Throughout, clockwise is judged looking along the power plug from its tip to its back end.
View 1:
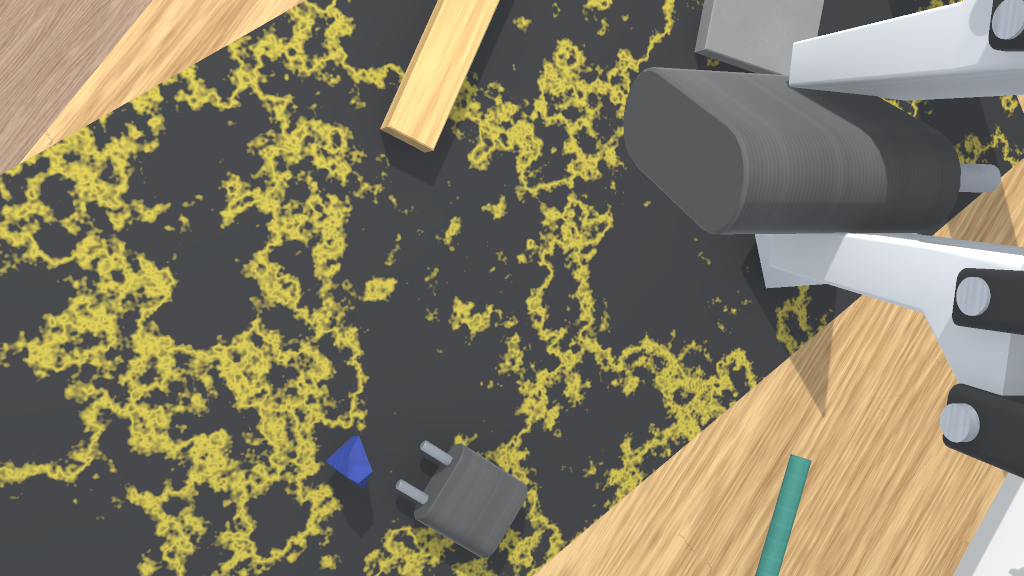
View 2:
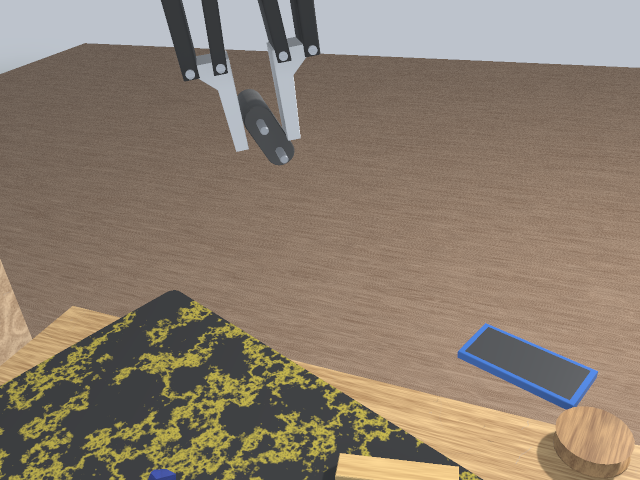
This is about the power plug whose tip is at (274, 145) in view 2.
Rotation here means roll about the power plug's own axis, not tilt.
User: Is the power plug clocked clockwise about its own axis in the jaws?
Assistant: no
